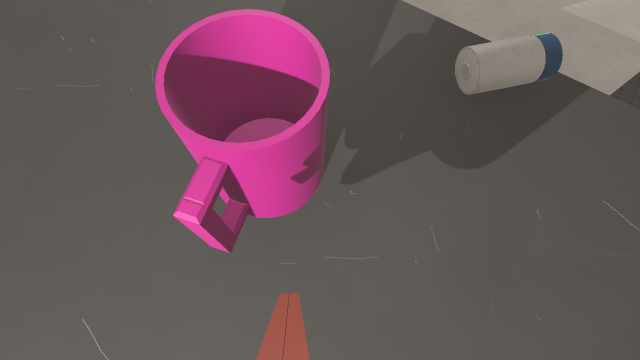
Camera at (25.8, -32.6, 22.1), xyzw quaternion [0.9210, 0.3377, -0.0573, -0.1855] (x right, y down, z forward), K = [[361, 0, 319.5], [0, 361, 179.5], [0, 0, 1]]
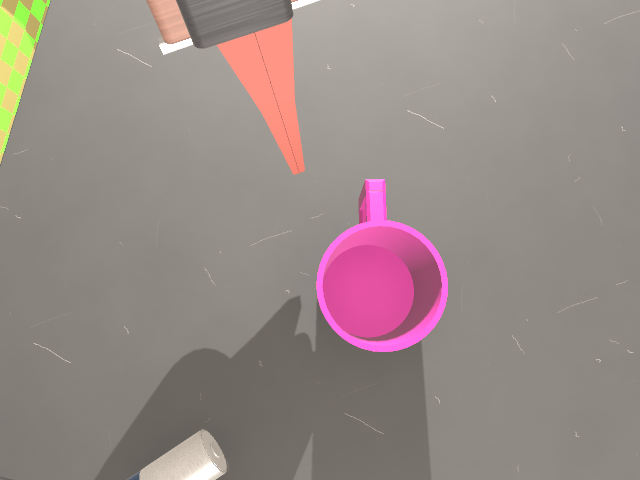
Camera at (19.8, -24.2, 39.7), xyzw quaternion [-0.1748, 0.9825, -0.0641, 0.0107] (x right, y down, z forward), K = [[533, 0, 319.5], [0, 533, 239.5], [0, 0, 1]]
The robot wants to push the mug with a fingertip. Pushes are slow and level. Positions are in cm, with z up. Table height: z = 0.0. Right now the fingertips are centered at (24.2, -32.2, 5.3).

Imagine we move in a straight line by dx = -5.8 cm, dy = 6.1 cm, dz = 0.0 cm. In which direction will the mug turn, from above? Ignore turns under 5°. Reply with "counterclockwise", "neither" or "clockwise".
counterclockwise

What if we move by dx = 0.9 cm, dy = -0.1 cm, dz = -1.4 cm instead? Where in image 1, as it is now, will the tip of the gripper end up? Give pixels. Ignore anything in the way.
(304, 312)

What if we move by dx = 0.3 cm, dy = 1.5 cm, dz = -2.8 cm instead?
(315, 280)

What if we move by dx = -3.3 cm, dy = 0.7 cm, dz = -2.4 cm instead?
(254, 247)

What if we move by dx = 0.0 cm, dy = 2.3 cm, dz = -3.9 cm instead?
(320, 269)

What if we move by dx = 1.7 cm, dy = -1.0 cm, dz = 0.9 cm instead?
(303, 342)

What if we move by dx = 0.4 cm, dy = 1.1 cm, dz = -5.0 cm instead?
(312, 292)

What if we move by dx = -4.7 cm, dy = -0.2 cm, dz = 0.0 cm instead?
(212, 231)

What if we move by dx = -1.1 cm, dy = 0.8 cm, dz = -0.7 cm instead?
(283, 268)
